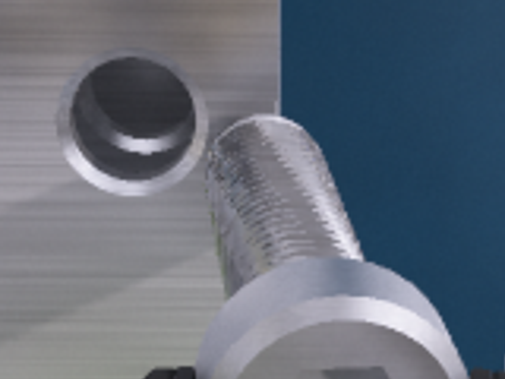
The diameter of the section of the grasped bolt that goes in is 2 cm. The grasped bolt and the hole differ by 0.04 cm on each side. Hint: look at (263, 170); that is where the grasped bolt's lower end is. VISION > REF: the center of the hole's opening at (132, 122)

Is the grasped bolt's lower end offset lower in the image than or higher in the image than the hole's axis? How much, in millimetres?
lower, 7.5 mm
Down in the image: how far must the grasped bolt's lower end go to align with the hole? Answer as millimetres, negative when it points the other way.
-7.5
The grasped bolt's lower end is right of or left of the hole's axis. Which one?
right
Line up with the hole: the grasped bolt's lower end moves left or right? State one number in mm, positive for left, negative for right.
21.4
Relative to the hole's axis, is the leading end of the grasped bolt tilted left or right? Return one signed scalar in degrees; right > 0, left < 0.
-5
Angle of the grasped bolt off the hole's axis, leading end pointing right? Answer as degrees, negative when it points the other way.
-5
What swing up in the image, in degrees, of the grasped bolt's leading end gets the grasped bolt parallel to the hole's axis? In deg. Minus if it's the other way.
-4
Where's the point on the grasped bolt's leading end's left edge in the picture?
(208, 172)
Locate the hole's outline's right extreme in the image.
(195, 121)
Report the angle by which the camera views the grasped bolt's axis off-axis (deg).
18 deg
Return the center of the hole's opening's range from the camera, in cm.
27.1 cm
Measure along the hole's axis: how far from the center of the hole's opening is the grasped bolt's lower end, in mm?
Can't tell exactly from nearly end-on: about 0 to 14 mm. A side view would help.
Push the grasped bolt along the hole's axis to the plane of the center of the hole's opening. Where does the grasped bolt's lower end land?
(263, 165)
